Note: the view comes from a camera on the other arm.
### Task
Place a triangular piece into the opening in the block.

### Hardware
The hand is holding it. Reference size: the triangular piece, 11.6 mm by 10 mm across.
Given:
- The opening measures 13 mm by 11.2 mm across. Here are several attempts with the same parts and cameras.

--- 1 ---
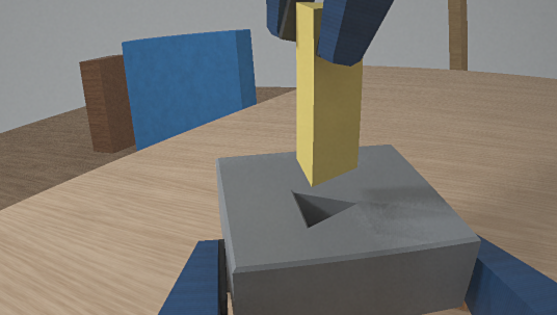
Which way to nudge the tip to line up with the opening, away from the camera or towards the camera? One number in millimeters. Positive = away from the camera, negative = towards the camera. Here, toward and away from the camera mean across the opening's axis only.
0

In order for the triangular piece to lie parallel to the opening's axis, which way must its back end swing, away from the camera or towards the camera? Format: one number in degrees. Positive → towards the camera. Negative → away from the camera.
0
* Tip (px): [322, 170]
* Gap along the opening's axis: 7 mm

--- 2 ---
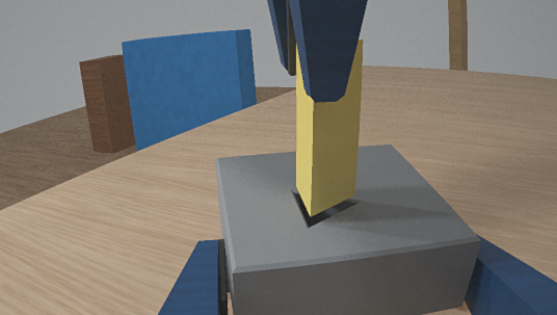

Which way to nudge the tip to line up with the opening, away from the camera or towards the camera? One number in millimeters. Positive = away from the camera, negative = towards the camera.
0

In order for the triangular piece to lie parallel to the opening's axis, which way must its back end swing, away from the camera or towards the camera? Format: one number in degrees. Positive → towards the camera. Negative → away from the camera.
0
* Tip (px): [320, 198]
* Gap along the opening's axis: 1 mm

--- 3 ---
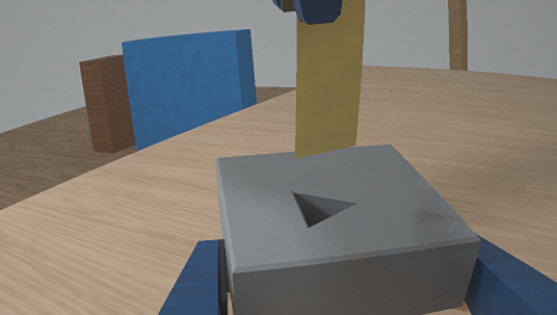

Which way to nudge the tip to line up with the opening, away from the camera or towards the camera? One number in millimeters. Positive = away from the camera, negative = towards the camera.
2

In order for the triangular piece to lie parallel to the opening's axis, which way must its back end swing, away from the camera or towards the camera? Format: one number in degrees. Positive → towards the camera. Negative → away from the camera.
-4
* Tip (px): [316, 143]
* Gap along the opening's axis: 13 mm

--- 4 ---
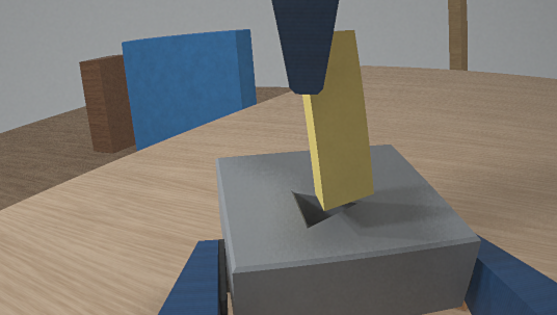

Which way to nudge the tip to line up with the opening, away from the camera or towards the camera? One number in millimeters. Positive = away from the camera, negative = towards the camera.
2

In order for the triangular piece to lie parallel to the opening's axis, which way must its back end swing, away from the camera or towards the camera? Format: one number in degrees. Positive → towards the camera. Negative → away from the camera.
13
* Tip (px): [337, 199]
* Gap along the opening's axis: 3 mm

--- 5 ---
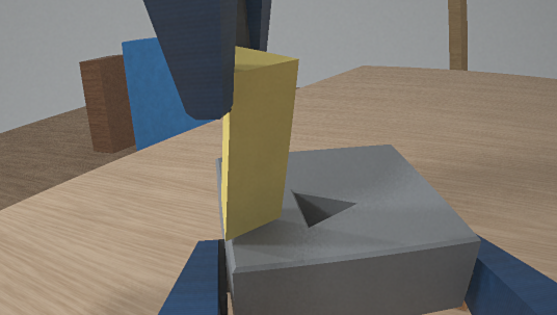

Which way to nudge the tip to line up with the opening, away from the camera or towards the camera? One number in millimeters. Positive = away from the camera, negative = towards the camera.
7

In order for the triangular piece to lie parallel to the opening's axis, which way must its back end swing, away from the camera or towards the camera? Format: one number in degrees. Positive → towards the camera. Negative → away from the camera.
-8
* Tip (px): [242, 218]
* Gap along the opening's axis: 1 mm
